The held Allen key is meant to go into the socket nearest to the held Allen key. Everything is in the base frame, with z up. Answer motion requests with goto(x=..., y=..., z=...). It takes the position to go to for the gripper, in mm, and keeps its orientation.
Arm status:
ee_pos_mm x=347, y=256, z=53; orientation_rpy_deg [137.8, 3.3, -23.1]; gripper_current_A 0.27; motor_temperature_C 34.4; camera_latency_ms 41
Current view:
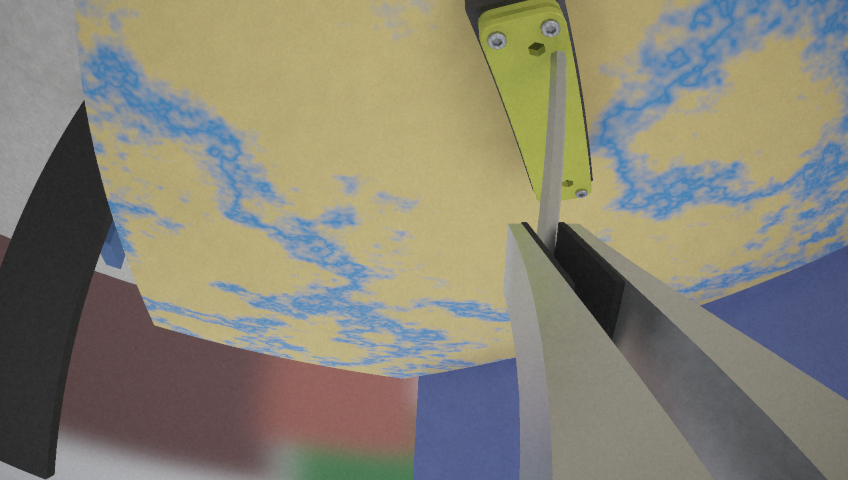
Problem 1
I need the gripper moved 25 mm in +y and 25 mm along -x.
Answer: goto(x=322, y=281, z=53)

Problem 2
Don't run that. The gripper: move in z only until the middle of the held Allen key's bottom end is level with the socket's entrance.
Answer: goto(x=347, y=256, z=50)
